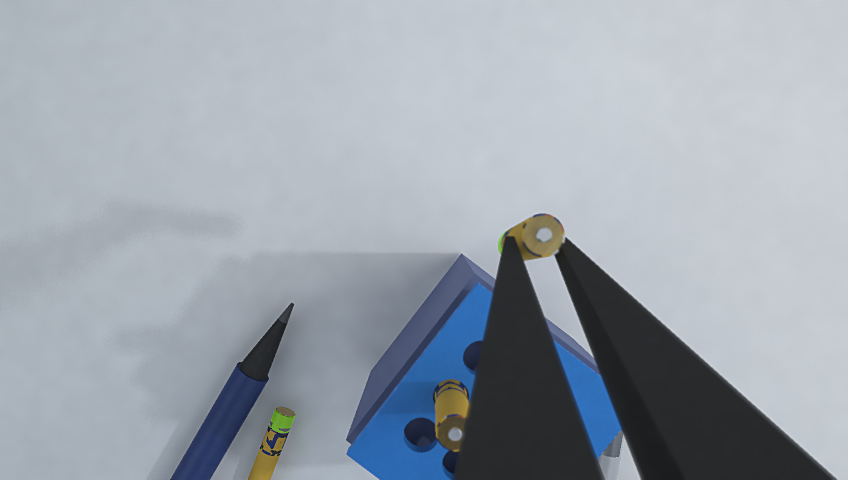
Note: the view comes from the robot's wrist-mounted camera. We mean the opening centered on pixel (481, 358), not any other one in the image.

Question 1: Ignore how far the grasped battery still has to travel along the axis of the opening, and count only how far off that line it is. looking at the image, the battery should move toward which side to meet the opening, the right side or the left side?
the left side
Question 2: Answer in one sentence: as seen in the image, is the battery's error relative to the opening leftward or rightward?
Its error is rightward.
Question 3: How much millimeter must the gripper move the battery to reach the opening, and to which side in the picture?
9.6 mm to the left
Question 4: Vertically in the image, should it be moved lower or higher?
Lower
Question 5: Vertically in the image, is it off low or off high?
High
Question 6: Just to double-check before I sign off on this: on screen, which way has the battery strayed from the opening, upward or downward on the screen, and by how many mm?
Upward, 37.3 mm
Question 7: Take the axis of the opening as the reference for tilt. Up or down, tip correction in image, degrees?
Up 7°
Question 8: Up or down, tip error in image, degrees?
Down 7°
